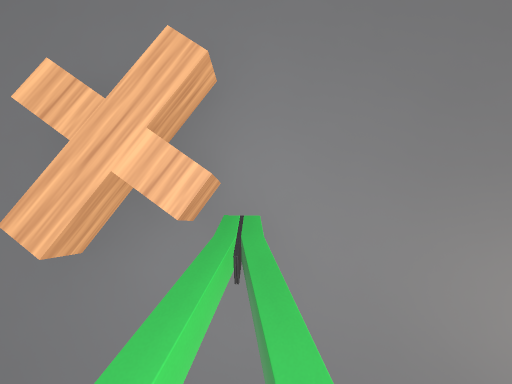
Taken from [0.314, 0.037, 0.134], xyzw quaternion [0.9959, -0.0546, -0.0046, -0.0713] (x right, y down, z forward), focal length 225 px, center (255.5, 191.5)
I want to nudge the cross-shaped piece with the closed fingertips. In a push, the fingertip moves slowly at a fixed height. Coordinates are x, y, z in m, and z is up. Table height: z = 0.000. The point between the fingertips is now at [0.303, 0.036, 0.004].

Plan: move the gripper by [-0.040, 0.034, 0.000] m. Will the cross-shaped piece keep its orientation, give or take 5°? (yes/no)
yes

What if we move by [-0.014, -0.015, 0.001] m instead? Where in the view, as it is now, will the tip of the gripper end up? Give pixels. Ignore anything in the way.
[220, 257]

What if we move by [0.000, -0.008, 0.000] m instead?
[243, 241]
